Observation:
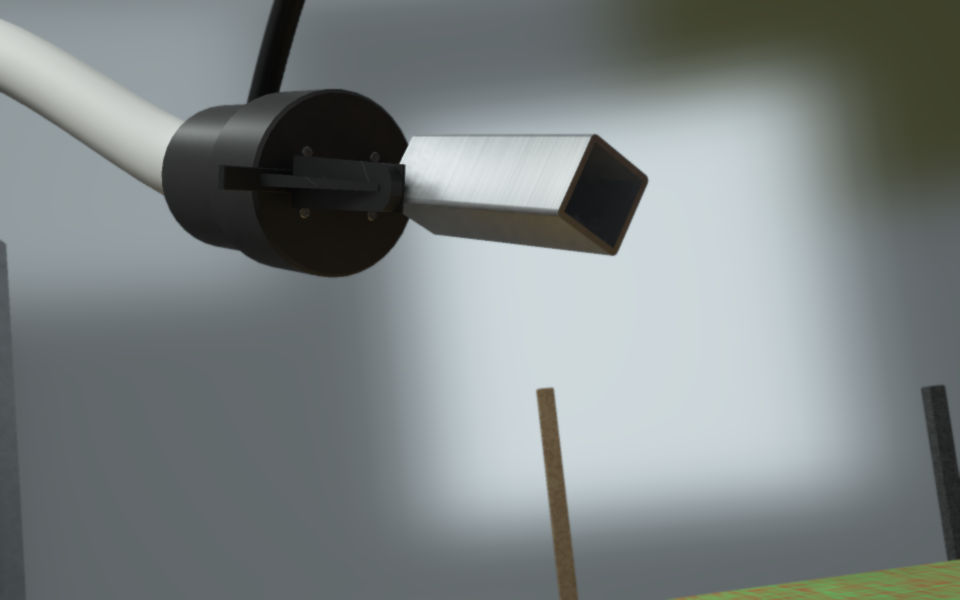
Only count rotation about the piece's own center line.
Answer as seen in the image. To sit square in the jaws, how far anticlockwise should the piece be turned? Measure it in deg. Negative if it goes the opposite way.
26.3

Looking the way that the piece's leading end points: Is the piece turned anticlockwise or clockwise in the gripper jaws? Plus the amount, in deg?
26.3° anticlockwise

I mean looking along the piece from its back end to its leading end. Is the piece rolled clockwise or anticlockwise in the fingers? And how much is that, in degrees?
26.3° anticlockwise
